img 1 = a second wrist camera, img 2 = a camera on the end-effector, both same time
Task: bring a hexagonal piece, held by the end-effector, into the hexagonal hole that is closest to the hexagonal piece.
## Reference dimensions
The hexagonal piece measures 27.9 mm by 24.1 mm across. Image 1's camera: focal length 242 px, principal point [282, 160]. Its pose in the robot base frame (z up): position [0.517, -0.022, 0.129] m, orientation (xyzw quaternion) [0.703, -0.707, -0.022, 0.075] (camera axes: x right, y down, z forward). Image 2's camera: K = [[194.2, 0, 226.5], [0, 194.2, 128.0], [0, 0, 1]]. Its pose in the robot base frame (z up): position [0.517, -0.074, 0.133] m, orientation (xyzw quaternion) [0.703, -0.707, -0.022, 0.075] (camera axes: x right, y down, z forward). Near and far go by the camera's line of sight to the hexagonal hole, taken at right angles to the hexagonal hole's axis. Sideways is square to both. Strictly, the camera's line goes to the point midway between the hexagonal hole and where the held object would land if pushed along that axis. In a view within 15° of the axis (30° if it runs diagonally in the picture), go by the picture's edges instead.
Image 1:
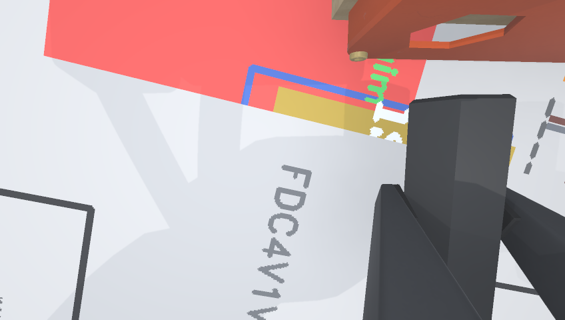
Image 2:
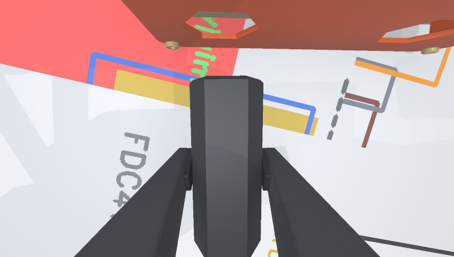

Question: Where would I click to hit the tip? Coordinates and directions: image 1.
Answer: [455, 99]
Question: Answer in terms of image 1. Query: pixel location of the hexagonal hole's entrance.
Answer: [457, 34]
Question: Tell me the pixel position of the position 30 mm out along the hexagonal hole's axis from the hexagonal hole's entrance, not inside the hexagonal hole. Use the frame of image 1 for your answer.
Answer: [447, 139]
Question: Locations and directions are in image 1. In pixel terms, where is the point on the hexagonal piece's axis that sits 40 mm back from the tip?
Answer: [445, 226]
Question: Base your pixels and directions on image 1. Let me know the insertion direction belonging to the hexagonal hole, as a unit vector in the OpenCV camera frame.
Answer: [0.00, -0.99, -0.14]
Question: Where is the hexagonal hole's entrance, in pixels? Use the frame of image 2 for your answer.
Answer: [220, 27]
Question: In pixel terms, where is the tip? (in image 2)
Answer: [226, 79]
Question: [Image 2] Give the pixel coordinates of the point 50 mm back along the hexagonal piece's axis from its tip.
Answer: [227, 205]
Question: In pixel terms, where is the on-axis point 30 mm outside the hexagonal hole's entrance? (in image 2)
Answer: [221, 112]
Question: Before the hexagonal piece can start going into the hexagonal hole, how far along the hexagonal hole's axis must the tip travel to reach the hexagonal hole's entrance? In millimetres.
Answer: 18 mm
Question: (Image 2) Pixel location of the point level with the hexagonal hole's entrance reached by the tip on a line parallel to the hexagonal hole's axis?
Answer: [226, 29]
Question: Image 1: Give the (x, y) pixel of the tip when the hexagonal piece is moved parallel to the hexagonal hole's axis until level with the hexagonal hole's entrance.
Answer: [461, 36]
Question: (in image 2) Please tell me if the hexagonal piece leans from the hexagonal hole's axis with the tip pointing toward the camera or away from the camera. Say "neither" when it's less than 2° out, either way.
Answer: neither
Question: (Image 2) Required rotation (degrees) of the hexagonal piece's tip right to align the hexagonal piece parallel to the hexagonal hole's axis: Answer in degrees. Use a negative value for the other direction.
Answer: 0
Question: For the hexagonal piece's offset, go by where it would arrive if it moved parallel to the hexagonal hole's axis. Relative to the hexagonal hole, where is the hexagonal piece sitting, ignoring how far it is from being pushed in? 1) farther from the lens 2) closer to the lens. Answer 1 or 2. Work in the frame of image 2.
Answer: 1
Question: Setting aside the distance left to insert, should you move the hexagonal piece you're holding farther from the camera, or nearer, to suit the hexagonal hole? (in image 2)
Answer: Nearer
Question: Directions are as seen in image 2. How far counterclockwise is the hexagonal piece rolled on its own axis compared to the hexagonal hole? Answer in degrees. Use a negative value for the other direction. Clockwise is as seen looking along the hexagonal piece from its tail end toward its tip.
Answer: +4
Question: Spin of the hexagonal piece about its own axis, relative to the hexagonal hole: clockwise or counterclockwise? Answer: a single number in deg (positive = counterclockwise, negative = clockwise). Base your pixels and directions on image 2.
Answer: +4
